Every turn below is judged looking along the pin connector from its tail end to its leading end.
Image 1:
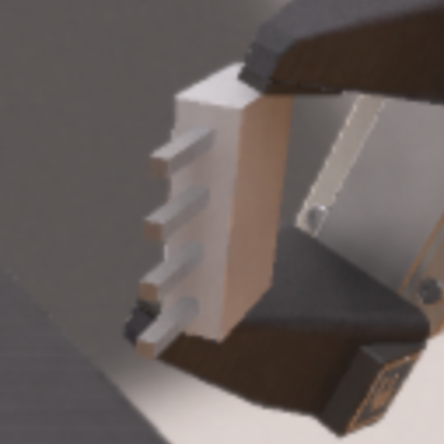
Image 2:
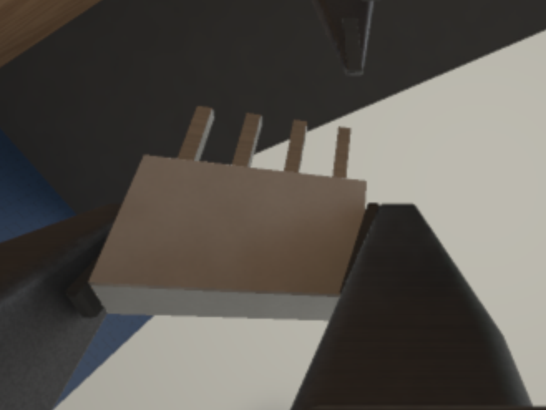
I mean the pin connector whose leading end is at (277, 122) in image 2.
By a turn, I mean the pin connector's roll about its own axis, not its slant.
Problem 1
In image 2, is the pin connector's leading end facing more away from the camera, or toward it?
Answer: Away
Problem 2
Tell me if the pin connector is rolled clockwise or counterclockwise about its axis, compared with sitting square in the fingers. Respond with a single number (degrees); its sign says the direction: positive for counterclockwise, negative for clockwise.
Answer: -17
